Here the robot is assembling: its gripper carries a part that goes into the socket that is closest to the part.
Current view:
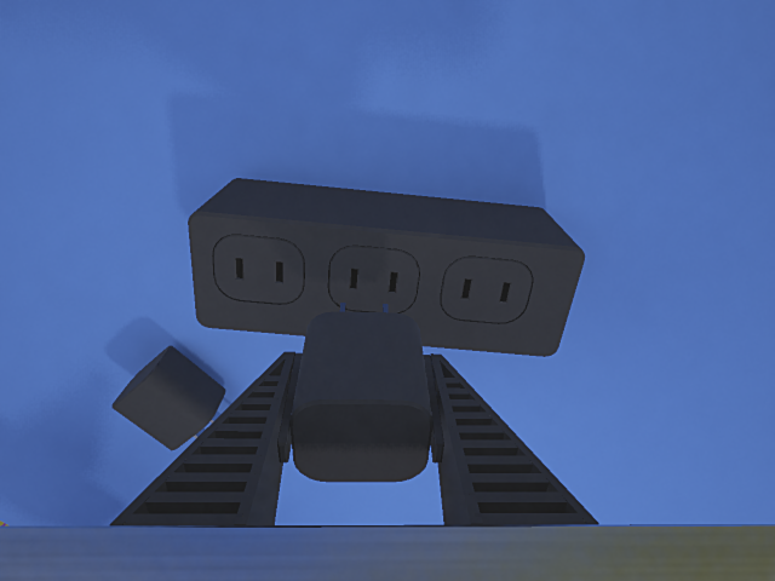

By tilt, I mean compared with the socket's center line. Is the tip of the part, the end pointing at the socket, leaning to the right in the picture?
No

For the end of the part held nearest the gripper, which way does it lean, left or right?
right

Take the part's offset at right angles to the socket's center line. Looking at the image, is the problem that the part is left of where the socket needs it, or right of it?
It's left of it.

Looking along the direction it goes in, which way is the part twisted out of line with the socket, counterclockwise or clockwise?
It's twisted 3° counterclockwise out of line.

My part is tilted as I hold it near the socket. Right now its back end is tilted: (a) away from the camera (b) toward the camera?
a

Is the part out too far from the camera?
Yes
